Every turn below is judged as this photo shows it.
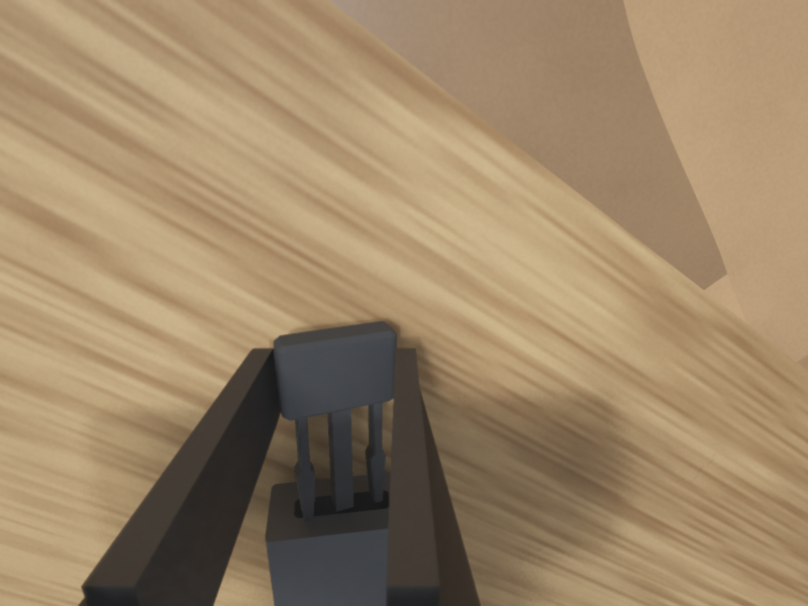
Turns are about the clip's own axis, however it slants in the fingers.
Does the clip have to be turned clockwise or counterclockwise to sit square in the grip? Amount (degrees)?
22 degrees clockwise
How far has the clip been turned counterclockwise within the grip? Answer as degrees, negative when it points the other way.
22
